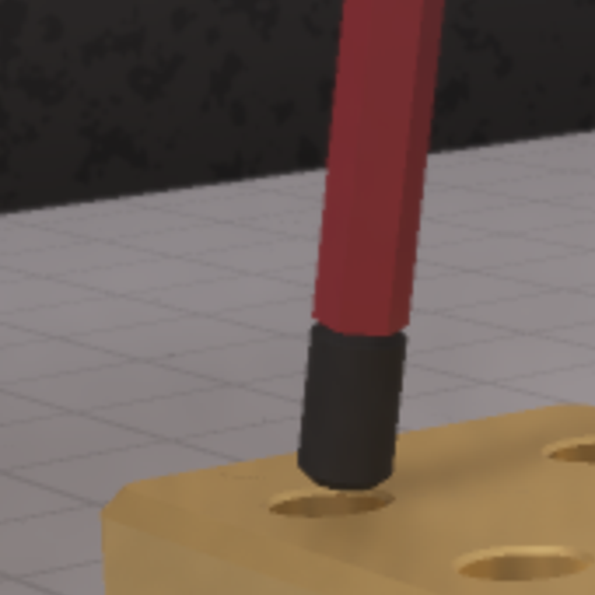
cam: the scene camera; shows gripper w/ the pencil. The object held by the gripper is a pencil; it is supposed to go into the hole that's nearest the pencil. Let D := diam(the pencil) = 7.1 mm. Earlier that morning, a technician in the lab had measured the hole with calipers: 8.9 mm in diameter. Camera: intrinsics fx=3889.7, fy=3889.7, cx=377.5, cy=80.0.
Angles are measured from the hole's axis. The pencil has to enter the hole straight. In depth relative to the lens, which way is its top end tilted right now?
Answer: Toward the lens
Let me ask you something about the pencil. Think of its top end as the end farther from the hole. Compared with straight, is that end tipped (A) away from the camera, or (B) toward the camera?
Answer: B
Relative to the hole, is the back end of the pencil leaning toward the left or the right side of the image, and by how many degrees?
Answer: Toward the right side, 8 degrees
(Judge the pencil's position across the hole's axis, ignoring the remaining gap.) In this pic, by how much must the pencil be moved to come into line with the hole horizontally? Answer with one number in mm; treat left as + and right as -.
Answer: +1.2 mm
